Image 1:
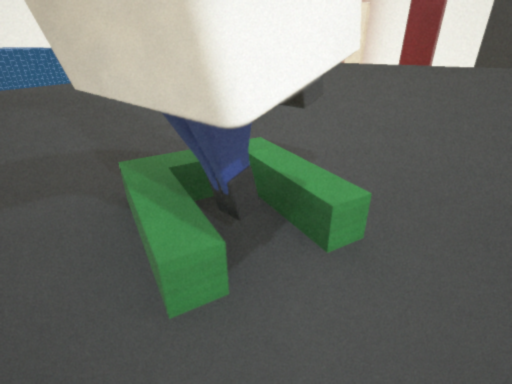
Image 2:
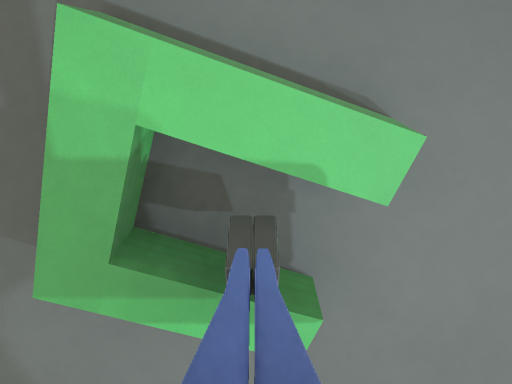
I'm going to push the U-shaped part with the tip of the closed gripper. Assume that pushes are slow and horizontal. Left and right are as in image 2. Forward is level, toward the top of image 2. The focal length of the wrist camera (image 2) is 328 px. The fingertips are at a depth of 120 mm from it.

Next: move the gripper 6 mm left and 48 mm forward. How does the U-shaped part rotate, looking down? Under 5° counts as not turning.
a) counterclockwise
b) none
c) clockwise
a
